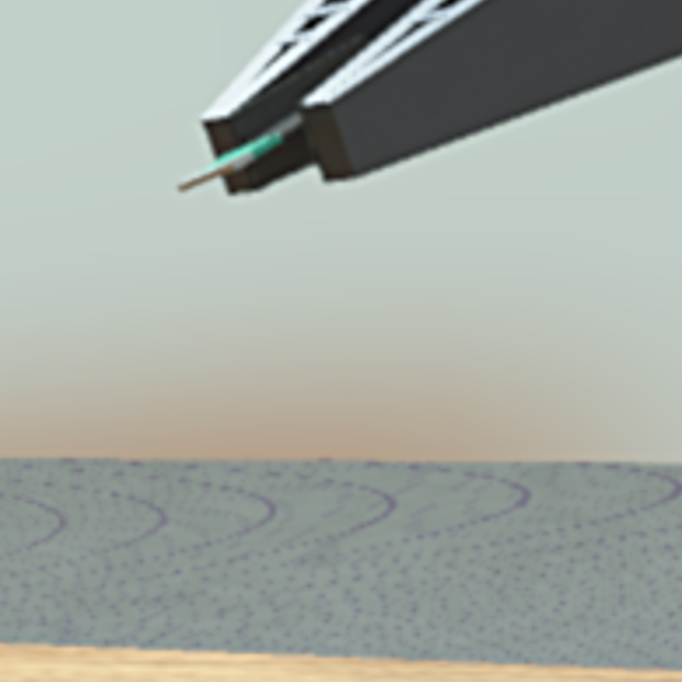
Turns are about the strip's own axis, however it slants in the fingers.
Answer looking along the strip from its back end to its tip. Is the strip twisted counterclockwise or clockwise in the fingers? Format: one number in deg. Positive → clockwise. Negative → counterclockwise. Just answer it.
12
